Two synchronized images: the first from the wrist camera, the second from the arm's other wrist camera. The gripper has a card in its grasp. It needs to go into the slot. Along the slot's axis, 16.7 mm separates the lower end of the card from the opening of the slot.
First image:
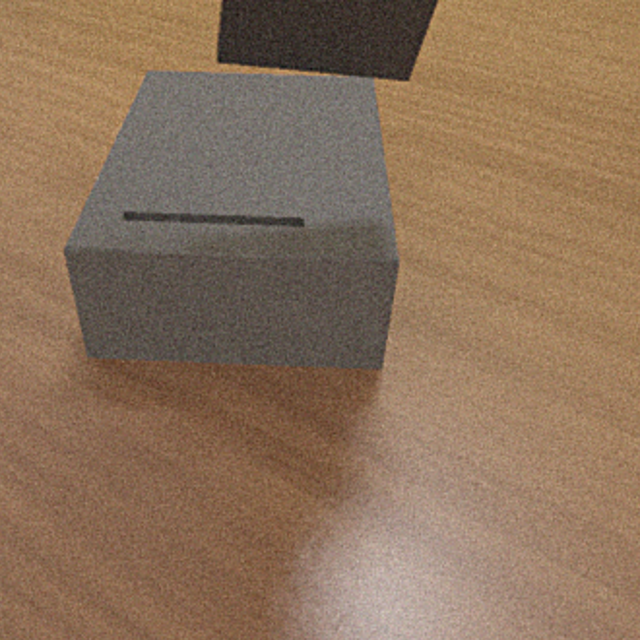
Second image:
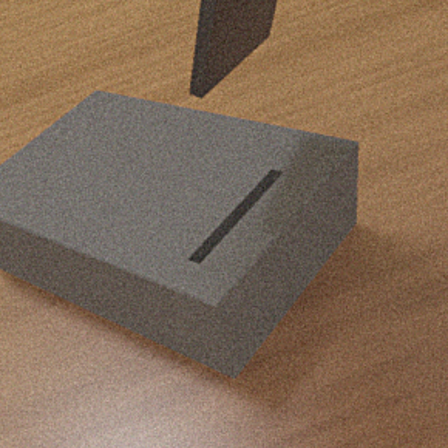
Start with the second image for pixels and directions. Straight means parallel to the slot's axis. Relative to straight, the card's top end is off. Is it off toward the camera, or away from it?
toward
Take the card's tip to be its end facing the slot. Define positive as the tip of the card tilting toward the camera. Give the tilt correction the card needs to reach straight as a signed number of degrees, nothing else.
3
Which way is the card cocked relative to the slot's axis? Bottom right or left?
left
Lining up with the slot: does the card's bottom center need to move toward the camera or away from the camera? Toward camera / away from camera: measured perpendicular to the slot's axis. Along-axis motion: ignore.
toward
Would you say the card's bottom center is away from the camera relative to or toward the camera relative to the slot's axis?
away
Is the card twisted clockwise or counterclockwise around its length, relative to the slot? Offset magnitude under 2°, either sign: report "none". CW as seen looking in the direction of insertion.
counterclockwise
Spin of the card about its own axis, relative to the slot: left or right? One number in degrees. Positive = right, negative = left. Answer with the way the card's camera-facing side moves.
9
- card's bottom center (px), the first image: (314, 68)
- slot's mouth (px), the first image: (213, 219)
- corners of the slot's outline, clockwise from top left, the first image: (124, 211), (304, 217), (304, 226), (121, 220)
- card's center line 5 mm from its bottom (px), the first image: (323, 28)
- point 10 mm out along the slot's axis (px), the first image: (209, 143)
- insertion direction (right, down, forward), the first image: [-0.01, 0.68, 0.73]
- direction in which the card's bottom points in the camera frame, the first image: [-0.16, 0.42, 0.89]
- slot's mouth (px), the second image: (237, 213)
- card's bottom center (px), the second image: (232, 64)
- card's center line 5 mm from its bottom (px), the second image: (238, 29)
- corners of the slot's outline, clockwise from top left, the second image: (271, 168), (284, 171), (199, 264), (187, 259)
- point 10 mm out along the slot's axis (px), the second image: (228, 158)
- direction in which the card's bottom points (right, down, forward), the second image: [-0.14, 0.57, 0.81]
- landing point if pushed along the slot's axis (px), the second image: (246, 161)
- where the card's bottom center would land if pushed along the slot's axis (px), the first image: (307, 198)
